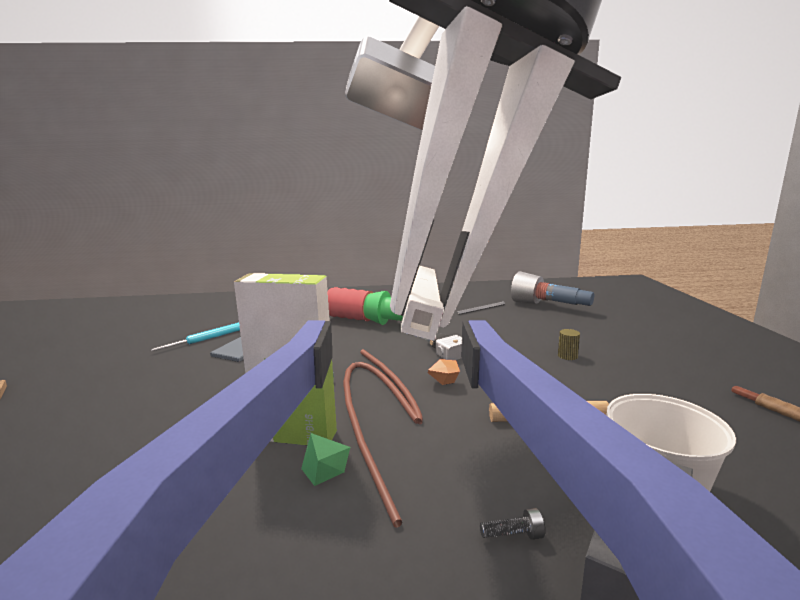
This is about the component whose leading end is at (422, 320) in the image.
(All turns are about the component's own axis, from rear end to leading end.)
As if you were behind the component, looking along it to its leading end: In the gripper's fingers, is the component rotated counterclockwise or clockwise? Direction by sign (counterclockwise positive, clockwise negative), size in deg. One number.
-5
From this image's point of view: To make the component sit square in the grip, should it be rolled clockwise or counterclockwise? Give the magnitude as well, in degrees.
Clockwise, 5°
